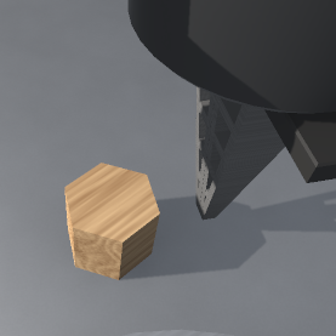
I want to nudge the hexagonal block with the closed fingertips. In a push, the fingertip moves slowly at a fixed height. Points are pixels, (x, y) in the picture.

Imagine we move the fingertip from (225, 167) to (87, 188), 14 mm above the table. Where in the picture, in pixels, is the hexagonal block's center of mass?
(110, 222)

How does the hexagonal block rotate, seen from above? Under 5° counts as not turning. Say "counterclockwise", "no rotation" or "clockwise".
counterclockwise
